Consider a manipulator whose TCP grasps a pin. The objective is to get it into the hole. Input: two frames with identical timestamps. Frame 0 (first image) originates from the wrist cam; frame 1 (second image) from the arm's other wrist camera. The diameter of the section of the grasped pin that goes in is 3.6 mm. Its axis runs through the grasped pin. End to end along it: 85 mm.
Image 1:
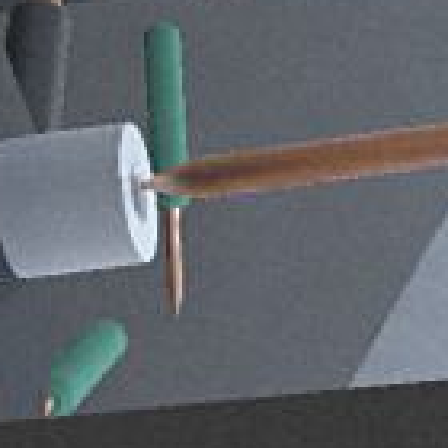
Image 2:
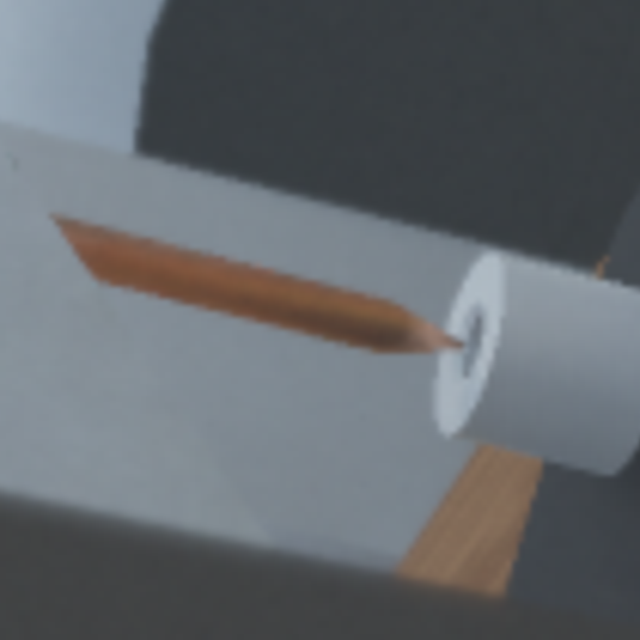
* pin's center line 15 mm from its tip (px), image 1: [310, 162]
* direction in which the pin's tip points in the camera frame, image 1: [-0.99, 0.14, -0.02]
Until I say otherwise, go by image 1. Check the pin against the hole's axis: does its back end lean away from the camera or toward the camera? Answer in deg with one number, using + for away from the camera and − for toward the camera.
0
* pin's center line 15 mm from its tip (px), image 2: [243, 290]
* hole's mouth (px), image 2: [468, 343]
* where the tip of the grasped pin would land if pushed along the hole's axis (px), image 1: [138, 186]
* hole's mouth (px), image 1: [138, 192]
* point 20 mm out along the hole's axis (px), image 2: [173, 267]
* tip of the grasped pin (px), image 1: [139, 186]
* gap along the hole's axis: 0.2 mm
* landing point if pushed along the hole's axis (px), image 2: [466, 347]
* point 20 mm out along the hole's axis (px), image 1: [366, 161]
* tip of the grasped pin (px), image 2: [463, 347]
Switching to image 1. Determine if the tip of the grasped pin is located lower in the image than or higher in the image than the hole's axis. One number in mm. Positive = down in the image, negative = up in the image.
-0.5
